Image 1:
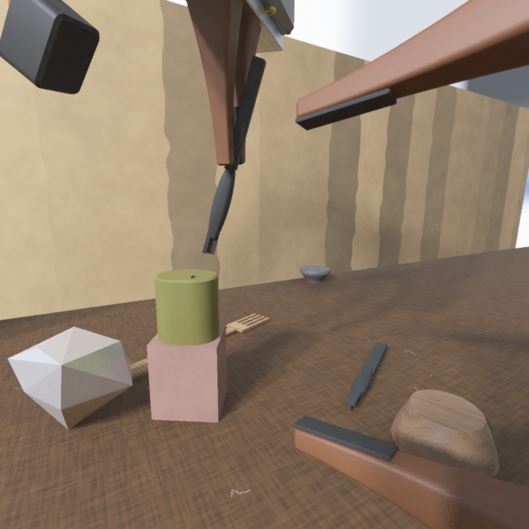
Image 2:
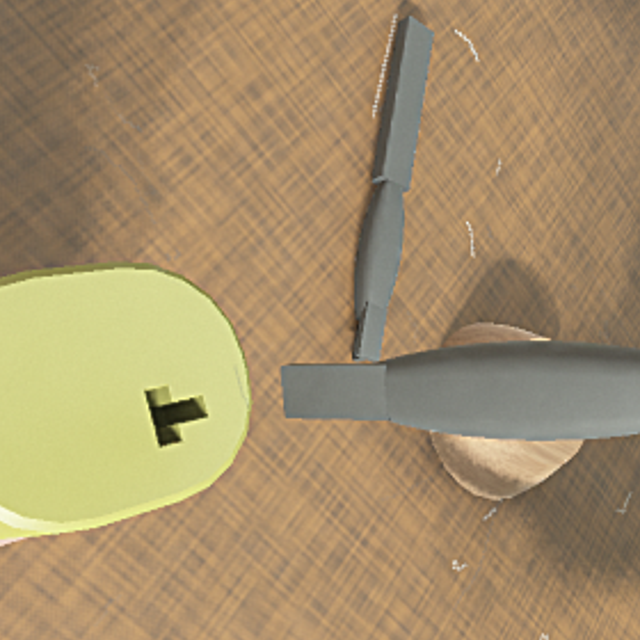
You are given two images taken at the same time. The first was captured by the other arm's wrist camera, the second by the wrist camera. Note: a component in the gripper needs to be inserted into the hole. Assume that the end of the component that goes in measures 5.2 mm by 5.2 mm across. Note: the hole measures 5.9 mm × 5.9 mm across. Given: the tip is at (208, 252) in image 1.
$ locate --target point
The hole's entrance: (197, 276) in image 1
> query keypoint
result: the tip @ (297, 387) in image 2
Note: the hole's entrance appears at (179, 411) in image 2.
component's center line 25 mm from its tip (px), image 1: (221, 204)
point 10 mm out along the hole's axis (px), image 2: (231, 399)
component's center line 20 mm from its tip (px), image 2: (479, 389)
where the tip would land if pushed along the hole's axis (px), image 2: (232, 403)
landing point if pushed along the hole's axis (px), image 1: (209, 277)
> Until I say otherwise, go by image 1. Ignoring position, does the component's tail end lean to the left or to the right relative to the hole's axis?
right
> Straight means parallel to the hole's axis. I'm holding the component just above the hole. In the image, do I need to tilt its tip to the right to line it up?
Yes
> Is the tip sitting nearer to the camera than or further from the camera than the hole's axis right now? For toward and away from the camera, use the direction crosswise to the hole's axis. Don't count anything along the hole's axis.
nearer
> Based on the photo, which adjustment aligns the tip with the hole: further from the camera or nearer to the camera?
further
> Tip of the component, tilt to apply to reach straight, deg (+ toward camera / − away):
16°
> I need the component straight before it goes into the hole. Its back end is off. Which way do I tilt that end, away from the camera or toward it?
Away from the camera.
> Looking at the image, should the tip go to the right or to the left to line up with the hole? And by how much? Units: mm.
6 mm left
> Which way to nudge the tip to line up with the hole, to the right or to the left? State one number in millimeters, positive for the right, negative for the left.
-6
